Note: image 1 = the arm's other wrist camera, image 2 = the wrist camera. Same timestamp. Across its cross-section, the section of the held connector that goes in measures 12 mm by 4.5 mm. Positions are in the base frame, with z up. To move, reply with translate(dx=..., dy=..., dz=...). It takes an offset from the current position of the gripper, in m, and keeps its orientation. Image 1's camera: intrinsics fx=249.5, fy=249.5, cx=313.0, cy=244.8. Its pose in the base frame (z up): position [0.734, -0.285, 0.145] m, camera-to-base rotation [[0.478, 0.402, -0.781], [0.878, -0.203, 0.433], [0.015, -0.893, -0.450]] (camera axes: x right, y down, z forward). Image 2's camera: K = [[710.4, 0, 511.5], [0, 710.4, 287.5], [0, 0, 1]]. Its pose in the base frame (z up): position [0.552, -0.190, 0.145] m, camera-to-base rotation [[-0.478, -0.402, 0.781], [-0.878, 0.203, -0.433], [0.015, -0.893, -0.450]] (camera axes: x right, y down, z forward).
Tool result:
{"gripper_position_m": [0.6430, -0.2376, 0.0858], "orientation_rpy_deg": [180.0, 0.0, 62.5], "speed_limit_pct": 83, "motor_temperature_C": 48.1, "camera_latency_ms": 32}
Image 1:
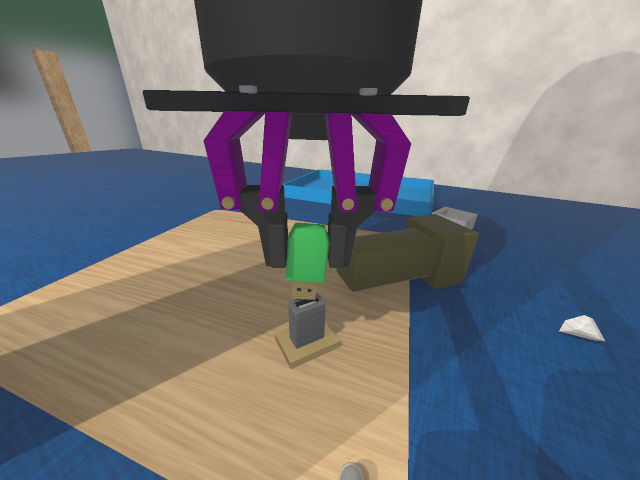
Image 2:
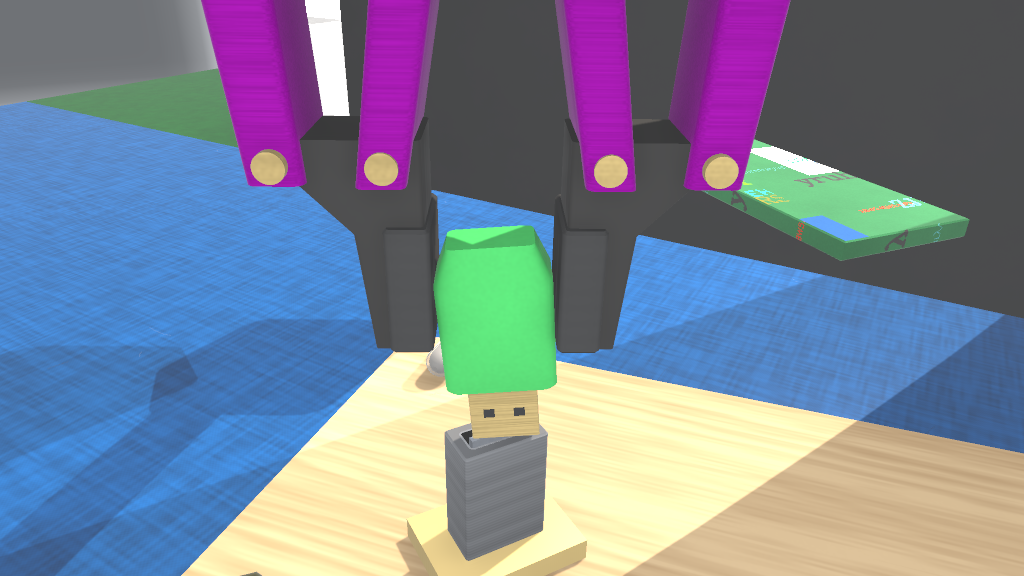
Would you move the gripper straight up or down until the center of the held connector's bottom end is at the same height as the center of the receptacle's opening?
translate(dx=0.0000, dy=0.0000, dz=-0.0019)
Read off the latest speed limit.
83%
